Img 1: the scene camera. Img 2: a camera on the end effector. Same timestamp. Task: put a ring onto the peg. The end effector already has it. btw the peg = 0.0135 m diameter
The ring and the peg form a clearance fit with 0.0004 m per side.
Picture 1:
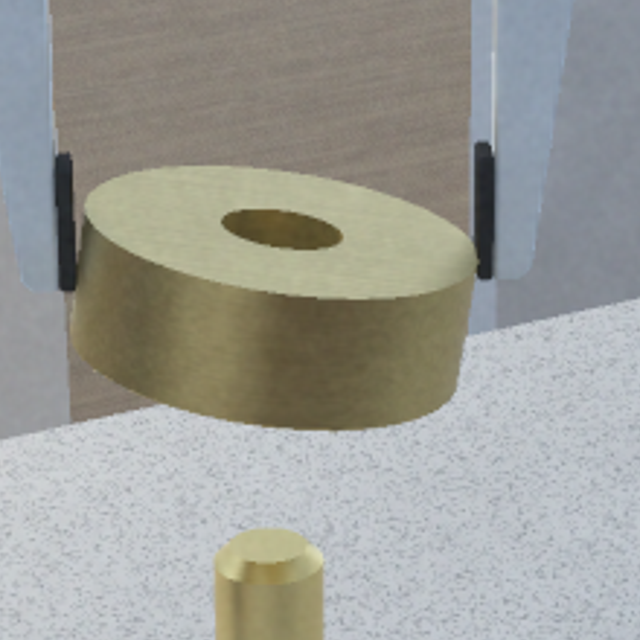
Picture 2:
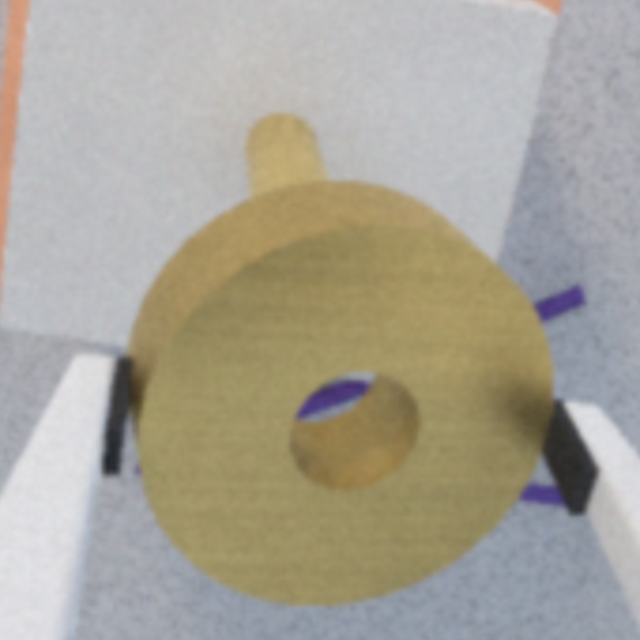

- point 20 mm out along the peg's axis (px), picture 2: (317, 332)
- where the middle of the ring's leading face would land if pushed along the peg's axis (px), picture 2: (303, 279)

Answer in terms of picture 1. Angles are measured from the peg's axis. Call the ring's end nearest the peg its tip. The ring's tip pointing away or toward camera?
toward

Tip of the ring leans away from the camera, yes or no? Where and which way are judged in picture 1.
No
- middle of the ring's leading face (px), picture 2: (319, 367)
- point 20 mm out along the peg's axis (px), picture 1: (265, 395)

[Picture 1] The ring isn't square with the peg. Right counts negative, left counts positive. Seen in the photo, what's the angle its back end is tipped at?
-9°

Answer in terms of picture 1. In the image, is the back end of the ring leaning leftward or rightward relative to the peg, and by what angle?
Rightward, 9°
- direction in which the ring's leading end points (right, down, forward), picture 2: [-0.11, -0.38, 0.92]
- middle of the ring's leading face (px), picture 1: (264, 356)
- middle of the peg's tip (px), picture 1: (268, 544)
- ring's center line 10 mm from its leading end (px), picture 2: (341, 407)
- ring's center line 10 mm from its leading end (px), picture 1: (275, 276)

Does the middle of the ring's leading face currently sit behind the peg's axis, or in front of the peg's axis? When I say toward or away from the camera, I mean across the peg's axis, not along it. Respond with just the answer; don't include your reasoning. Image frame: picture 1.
in front
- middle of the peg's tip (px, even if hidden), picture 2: (305, 267)
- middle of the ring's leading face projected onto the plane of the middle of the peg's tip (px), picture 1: (268, 551)
